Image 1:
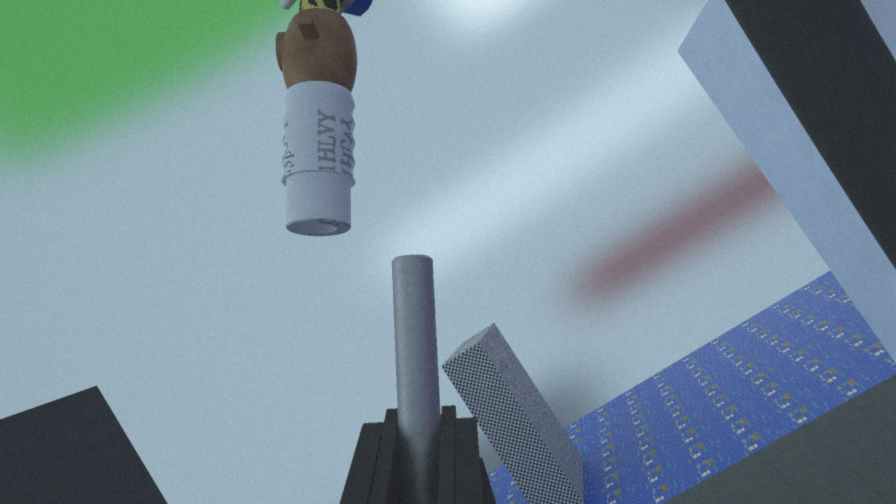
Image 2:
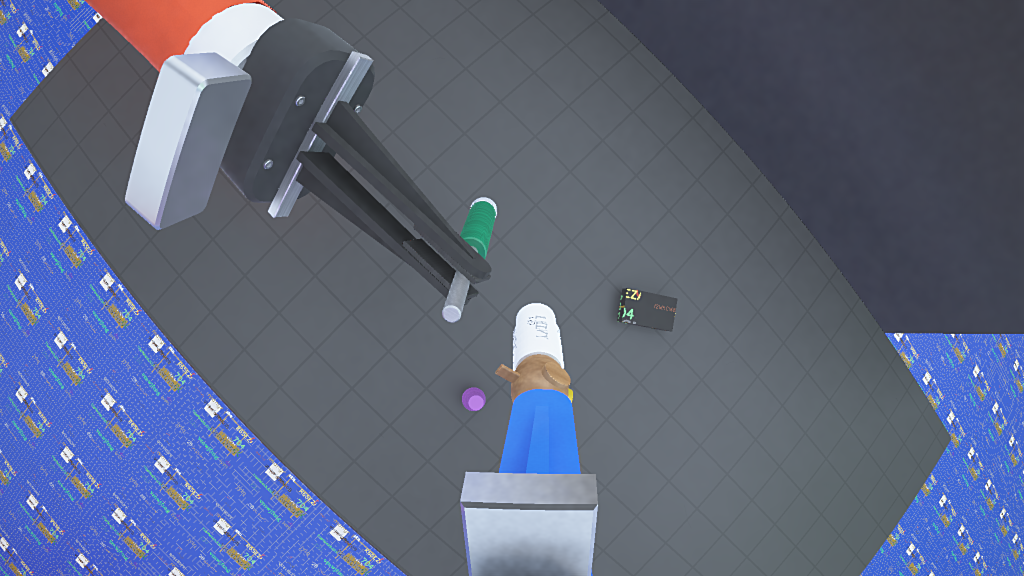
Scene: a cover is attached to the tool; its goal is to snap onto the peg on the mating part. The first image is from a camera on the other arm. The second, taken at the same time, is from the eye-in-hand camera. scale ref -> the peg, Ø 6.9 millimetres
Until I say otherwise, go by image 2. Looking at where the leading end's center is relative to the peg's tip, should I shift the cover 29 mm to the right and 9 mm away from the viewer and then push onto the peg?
Not yet. That move goes the wrong way. Tilt the cover's rear end 3° to the left and 2° toward the viewer, pivoting on its leading end. Shift the cover 29 mm to the left and 9 mm away from the viewer. Then slide it straight on.
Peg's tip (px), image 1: (412, 257)
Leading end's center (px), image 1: (318, 228)
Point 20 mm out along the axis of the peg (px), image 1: (406, 142)
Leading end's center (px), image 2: (535, 319)
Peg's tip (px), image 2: (451, 314)
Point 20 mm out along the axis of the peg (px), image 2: (442, 342)
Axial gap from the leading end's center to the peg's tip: 11 mm
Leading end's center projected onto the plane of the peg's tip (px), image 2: (536, 305)
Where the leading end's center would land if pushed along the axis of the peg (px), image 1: (319, 281)
